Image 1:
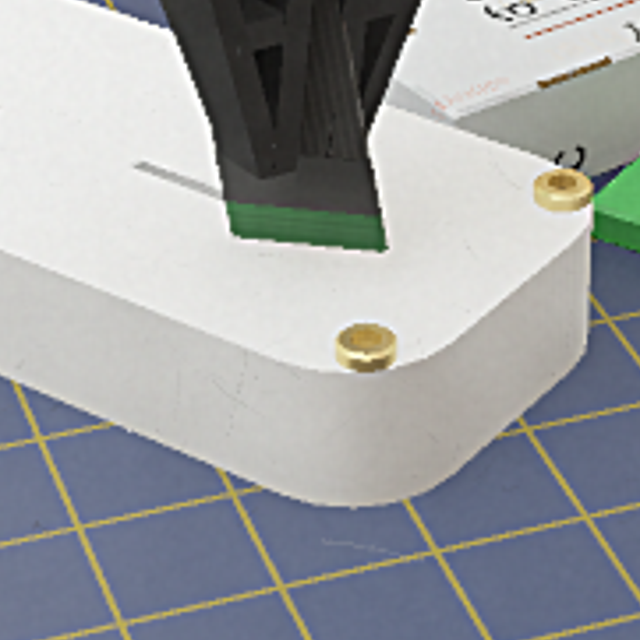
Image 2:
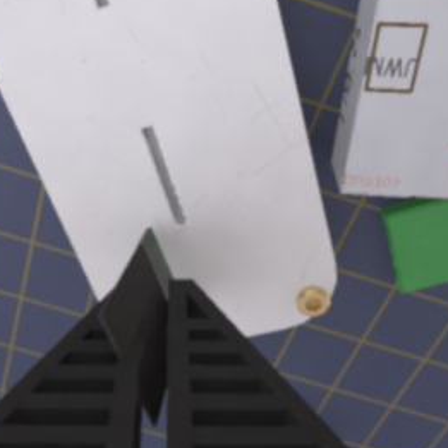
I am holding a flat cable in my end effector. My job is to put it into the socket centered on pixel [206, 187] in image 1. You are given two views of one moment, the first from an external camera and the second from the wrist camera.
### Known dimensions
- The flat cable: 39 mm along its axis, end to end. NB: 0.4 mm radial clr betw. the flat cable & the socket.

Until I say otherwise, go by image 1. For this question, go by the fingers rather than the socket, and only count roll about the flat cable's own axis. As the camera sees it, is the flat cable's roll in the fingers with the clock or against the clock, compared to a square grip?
against the clock

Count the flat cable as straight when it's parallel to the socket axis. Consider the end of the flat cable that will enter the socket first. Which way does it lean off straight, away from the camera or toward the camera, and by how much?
Toward the camera, 7.5°

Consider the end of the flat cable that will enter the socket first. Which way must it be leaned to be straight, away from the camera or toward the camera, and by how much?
Away from the camera, 7.5°

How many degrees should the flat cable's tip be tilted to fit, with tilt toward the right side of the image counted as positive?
-8.4°

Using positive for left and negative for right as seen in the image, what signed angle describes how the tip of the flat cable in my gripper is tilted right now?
-8.4°

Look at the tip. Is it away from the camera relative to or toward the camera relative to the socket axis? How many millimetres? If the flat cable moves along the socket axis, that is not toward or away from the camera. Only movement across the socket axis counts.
toward, 14.4 mm

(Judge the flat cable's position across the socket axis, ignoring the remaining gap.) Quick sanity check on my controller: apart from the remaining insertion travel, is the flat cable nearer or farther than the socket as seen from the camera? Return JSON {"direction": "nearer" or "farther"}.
{"direction": "nearer"}

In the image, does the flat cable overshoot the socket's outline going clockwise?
No.

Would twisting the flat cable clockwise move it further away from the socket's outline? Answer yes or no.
No
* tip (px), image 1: (309, 242)
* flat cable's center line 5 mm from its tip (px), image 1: (300, 197)
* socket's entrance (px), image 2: (165, 178)
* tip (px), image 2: (167, 270)
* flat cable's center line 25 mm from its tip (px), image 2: (145, 328)
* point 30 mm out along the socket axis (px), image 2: (145, 269)
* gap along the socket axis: 1.8 mm
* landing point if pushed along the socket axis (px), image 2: (168, 265)
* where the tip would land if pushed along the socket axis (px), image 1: (309, 258)
